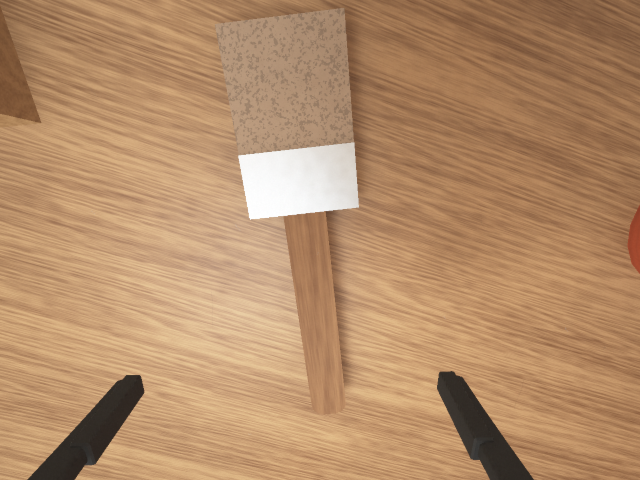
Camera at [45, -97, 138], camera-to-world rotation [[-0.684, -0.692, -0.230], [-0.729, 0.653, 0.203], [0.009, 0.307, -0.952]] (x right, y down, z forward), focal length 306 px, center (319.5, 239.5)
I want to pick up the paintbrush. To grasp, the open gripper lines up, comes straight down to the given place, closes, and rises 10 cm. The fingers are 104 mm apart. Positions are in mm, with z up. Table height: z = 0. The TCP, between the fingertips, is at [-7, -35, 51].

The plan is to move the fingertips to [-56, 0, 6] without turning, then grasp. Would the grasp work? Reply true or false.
false

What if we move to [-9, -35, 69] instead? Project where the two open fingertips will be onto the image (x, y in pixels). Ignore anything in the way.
[116, 435] and [465, 430]

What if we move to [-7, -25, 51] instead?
[125, 400] and [414, 397]

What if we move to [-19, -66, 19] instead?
[247, 306] and [483, 304]

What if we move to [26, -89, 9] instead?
[211, 191] and [458, 189]
